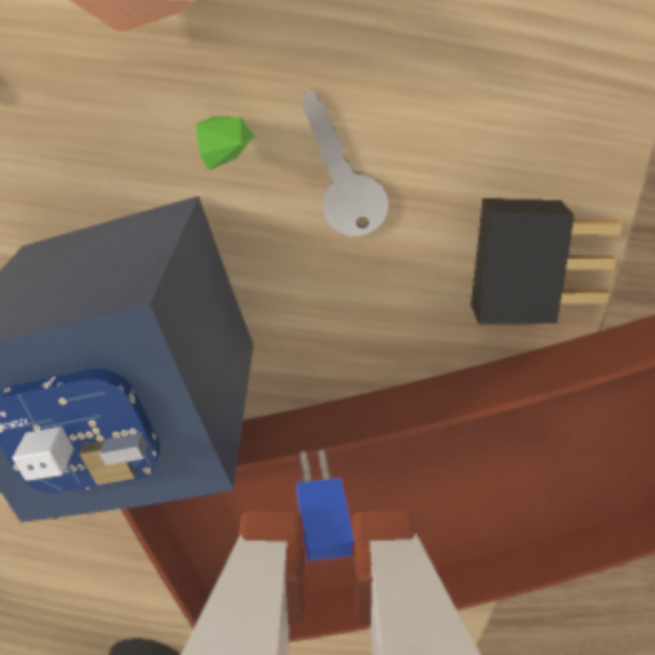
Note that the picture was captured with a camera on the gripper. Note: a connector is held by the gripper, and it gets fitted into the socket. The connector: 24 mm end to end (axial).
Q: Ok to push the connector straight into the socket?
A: No. Tilt the connector's tail end 9 deg left and 5 deg towards the camera, pivoting on its tip. Twist it 16 deg counterclockwise, as seen from its tail end. Shift the connector 54.7 mm left and 35.2 mm away from the camera. Then push it straight in.
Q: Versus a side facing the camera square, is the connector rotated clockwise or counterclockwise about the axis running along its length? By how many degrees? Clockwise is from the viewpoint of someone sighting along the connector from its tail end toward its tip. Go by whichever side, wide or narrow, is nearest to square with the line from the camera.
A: Can't tell exactly from this view: probably between 23 deg clockwise and 6 deg counterclockwise. A closer look or another angle would help.
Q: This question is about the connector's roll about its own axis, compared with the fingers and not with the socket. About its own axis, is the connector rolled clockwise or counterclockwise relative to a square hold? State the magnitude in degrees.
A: Can't tell exactly from this view: probably between 20 deg clockwise and 9 deg counterclockwise. I'd look again from closer, or from another side.
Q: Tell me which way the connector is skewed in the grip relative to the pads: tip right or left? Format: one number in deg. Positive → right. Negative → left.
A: -8
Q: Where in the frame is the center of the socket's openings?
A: [37, 467]
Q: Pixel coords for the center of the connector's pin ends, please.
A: [312, 453]
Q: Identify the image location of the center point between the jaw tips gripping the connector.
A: [328, 536]
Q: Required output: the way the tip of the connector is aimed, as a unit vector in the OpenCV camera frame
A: [-0.17, -0.44, 0.88]
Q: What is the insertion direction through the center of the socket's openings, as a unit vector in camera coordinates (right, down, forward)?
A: [-0.05, -0.32, 0.95]
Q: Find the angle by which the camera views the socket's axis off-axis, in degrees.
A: 45
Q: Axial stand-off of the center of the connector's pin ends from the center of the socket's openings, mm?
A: 11.1 mm
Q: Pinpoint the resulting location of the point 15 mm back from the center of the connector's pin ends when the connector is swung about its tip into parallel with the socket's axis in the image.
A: [312, 505]
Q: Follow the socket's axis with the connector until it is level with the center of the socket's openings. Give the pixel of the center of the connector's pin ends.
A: [312, 420]
